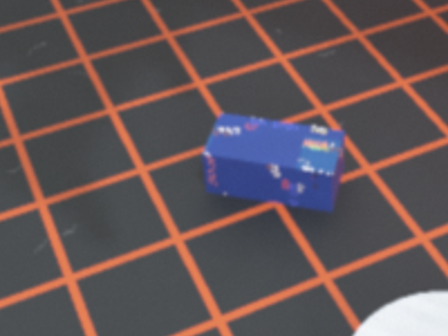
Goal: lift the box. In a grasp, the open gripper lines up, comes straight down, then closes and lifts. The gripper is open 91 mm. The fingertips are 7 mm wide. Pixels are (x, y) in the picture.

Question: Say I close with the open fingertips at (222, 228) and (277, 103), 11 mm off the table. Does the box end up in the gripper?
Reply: Yes.
